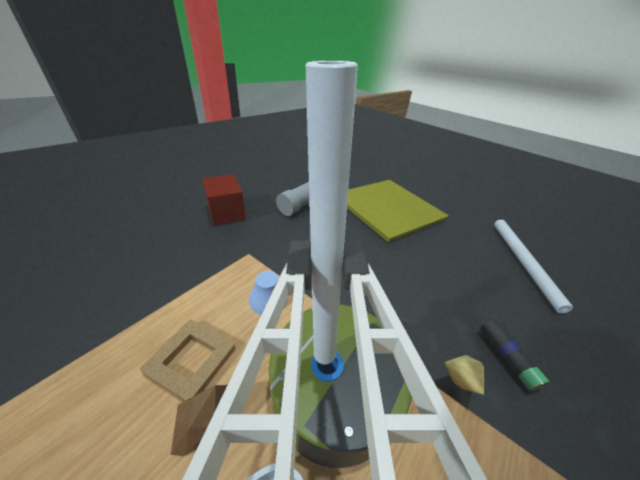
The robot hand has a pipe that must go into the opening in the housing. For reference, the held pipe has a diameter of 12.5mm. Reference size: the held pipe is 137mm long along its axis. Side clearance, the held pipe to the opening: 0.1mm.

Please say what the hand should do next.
Tilt the pipe's top 4.3 degrees right, pivoting on its leading end. Shift the pipe 2.5 mm right and 1.4 mm toward the camera. Then push it straight in.
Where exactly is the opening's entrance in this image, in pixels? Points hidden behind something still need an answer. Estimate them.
[327, 363]
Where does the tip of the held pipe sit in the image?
[324, 353]
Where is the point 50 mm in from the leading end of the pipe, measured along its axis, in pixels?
[326, 296]
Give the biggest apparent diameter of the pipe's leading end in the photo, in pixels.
22 px
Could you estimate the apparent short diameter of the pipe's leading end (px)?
21 px
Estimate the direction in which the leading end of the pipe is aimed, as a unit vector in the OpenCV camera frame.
[0.00, 0.78, 0.62]
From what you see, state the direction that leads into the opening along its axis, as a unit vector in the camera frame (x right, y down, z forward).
[-0.07, 0.77, 0.63]
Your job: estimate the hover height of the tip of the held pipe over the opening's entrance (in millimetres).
8.2 mm
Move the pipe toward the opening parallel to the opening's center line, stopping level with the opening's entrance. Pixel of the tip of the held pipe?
[323, 360]
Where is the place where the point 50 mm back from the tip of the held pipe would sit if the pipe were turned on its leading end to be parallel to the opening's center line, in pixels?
[334, 297]
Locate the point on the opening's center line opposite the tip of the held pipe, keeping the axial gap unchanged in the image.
[328, 356]
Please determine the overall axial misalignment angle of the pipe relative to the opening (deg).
4.3 degrees
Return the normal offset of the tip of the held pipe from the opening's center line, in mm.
2.9 mm
